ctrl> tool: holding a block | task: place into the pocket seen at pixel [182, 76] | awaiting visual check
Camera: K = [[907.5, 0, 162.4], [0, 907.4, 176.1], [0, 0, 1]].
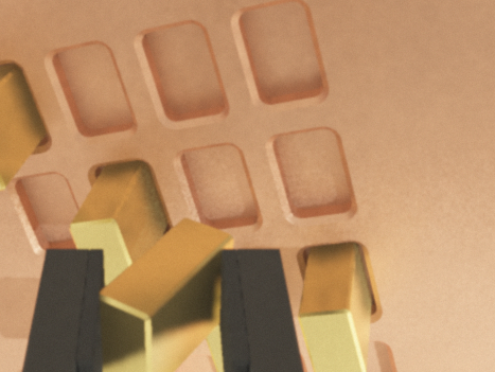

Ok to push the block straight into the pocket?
Not yet. Swing the block's rear end 18.8° right and 8.6° closer to the camera, pivoting on its leading end. Turn it 17.4° counterclockwise, as seen from its rear end. Shift the block 15.1 mm left and 12.3 mm closer to the camera. Then guide it straight in.

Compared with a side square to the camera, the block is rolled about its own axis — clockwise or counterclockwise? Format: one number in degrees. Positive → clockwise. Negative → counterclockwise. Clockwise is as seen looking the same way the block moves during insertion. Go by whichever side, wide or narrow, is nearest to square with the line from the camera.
-33.9
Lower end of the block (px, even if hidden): [208, 263]
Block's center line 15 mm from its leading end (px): [149, 321]
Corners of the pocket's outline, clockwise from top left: [137, 37], [199, 23], [226, 115], [166, 126]
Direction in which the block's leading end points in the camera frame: [0.56, -0.45, 0.70]
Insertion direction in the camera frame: [0.23, -0.49, 0.84]
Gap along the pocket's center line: 27.7 mm
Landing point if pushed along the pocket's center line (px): [239, 171]
